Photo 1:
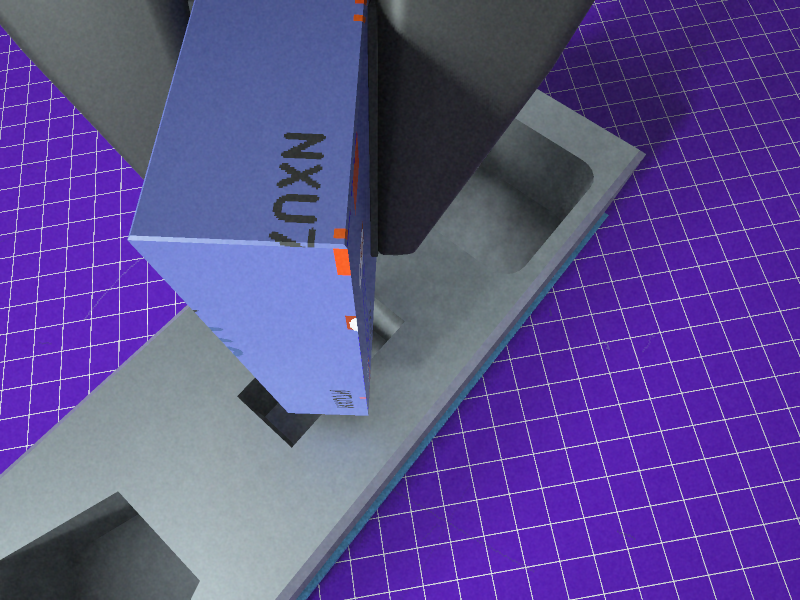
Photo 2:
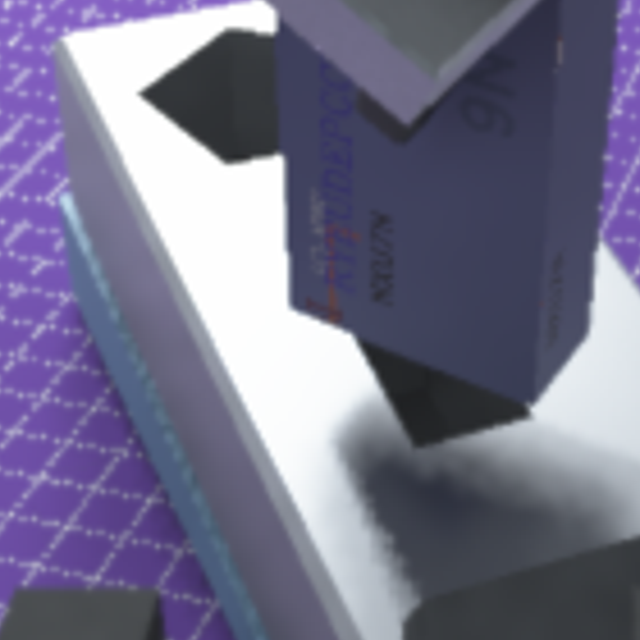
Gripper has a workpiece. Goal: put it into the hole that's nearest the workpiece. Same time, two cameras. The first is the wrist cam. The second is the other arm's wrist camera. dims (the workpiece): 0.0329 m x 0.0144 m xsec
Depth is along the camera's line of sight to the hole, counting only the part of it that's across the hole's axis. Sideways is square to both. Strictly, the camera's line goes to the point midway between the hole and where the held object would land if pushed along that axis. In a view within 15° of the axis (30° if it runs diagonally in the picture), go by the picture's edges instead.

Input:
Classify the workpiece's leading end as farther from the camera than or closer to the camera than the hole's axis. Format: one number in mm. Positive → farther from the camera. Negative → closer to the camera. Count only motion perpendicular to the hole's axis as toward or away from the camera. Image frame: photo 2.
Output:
-4.3
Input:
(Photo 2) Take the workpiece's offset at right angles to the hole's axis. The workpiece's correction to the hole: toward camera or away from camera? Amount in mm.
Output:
Away from camera, 4.3 mm.
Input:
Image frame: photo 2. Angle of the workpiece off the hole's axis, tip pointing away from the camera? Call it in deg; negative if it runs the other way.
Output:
1
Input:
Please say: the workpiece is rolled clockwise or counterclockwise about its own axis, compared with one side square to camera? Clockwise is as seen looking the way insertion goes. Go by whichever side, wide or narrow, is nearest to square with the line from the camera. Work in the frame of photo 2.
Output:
Clockwise
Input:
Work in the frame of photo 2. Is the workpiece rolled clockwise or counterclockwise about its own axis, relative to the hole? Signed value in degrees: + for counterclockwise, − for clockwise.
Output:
38
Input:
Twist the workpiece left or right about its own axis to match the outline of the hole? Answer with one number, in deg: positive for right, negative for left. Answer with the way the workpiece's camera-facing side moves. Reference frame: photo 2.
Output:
-38
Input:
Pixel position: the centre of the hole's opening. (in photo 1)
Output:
(323, 357)
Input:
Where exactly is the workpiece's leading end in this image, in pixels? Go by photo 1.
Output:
(335, 329)
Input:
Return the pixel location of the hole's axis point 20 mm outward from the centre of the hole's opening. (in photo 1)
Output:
(308, 323)
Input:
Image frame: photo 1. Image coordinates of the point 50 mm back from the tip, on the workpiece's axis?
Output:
(294, 162)
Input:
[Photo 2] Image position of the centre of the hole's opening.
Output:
(422, 344)
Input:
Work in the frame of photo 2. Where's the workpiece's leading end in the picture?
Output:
(438, 323)
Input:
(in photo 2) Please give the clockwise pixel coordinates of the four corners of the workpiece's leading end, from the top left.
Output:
(351, 245), (590, 335), (533, 408), (287, 311)
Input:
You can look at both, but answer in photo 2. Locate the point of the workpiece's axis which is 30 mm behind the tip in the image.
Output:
(443, 115)
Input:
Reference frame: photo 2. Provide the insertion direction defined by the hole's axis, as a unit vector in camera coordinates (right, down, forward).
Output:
[-0.07, 0.75, 0.66]
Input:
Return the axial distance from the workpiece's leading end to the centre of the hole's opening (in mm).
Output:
7.1 mm
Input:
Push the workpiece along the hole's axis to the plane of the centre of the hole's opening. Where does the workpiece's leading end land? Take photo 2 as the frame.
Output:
(437, 368)
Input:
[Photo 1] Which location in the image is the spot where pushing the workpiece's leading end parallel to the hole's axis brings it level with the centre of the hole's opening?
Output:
(339, 340)
